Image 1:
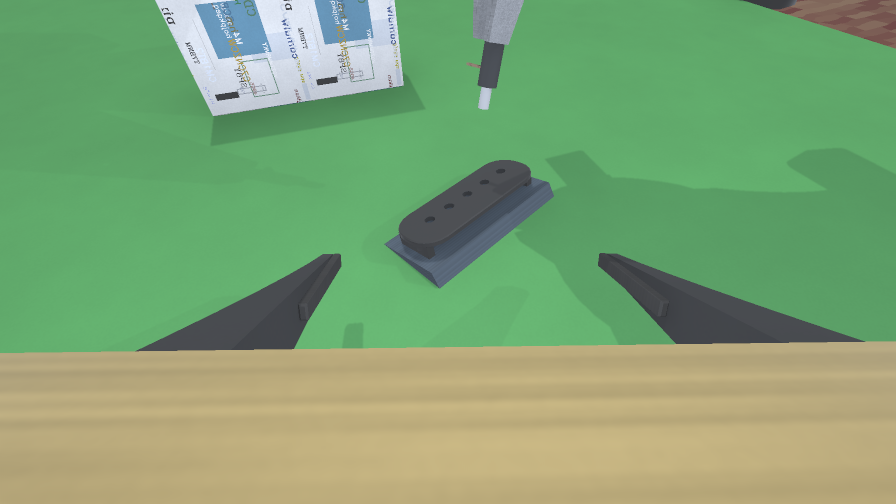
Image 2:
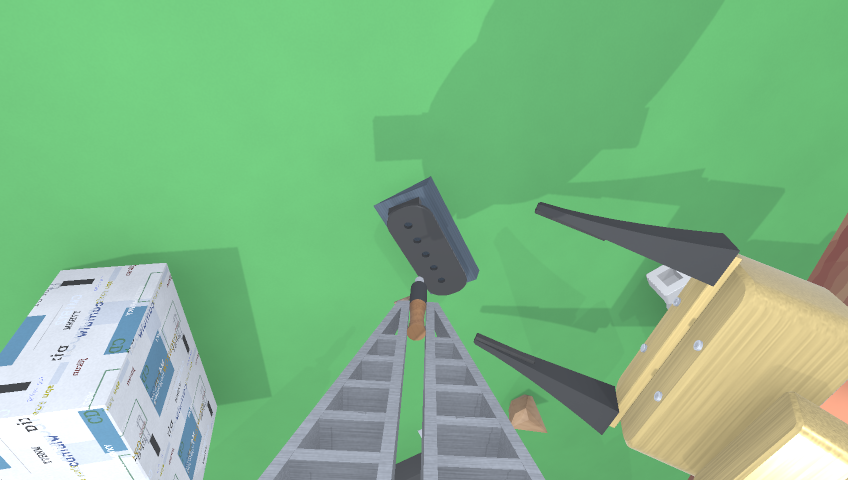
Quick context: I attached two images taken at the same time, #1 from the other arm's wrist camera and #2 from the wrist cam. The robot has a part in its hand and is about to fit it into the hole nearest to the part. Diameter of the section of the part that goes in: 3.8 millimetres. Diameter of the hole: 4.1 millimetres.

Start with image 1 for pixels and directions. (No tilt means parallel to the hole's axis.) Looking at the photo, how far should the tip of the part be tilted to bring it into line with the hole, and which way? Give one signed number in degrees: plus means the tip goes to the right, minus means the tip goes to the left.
17°
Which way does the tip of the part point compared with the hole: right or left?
Left
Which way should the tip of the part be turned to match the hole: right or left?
Right
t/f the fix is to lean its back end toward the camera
true
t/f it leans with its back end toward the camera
false
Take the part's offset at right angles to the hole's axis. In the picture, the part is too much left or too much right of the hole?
Too much right
